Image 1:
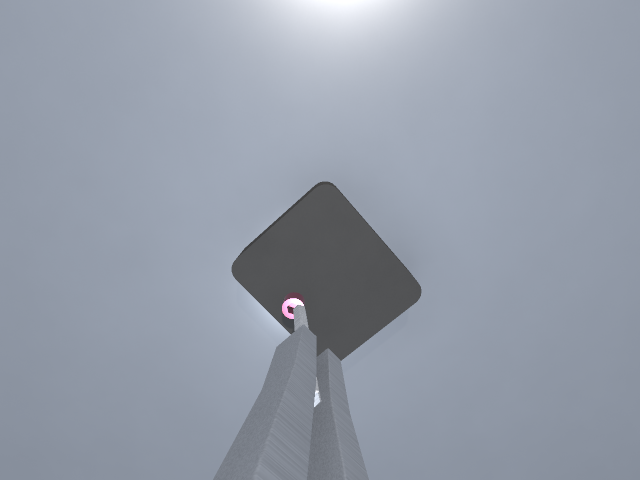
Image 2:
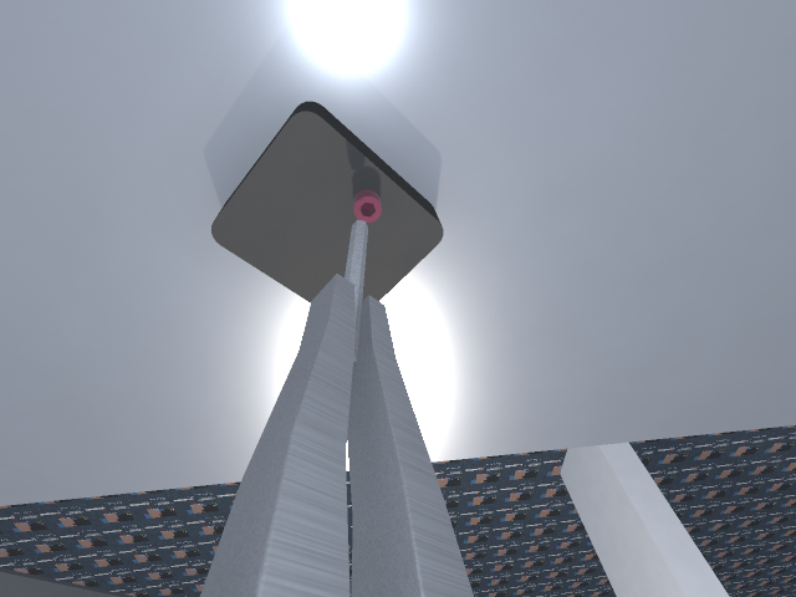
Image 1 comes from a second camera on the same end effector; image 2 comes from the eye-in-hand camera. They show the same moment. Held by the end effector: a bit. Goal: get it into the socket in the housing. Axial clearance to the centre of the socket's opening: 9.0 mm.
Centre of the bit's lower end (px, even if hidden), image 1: [299, 310]
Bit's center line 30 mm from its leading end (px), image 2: [355, 266]
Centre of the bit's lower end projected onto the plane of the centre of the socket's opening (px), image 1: [300, 303]
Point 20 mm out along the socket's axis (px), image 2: [369, 228]
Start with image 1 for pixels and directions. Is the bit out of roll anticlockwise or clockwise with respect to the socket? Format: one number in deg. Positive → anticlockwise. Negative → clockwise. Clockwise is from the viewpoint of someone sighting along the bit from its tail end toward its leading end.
1
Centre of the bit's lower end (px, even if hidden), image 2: [360, 226]
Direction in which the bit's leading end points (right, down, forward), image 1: [-0.10, -0.15, 0.98]
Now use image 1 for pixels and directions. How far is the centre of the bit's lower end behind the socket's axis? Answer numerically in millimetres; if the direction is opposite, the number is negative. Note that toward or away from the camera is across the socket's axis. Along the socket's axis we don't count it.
-3.8
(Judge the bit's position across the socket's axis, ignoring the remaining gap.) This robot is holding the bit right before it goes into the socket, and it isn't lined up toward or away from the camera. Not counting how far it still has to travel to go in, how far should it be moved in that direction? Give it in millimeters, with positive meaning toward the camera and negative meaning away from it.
-3.8 mm
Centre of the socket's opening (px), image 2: [367, 209]
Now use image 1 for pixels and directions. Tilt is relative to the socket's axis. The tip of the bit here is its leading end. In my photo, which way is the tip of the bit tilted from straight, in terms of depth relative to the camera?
Away from the camera
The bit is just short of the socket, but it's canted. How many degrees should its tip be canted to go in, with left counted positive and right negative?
-5°
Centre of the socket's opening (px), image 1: [293, 308]
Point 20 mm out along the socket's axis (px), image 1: [290, 326]
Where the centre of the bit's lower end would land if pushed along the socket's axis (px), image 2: [359, 217]
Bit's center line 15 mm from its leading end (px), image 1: [300, 321]
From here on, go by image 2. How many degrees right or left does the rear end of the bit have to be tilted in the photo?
5° right.
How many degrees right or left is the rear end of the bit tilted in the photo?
5° left.
